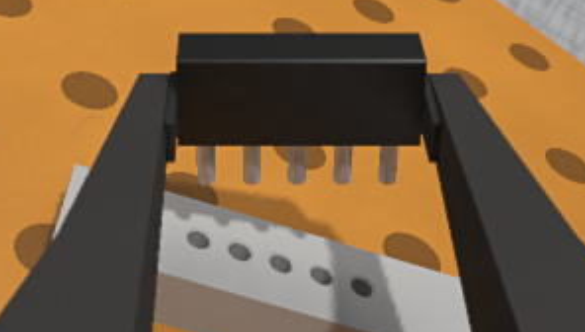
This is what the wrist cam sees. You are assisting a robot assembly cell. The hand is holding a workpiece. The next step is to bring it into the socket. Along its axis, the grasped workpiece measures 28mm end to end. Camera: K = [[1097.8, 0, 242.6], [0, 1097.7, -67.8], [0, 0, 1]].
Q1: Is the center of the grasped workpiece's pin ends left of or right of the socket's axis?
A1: left
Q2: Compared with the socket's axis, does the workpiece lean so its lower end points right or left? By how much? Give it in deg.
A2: right, 18°
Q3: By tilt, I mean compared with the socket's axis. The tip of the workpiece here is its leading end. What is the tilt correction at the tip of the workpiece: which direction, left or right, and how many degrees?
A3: Left, 18°
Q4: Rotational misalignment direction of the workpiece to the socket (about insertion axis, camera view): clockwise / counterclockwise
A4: counterclockwise
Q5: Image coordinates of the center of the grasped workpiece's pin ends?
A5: [296, 179]
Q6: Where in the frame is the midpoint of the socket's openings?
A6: [281, 262]
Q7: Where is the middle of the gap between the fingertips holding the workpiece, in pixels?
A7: [298, 90]
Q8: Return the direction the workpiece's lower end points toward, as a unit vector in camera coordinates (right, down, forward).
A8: [0.00, 0.90, 0.43]
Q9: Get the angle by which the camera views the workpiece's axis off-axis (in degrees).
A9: 52°
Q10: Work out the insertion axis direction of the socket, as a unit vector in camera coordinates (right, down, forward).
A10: [-0.32, 0.84, 0.45]
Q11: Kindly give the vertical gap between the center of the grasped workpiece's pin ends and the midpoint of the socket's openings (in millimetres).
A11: 19 mm
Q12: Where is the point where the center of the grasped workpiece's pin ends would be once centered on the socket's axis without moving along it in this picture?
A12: [317, 187]
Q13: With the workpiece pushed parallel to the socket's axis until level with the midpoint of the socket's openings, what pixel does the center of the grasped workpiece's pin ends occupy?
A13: [262, 254]
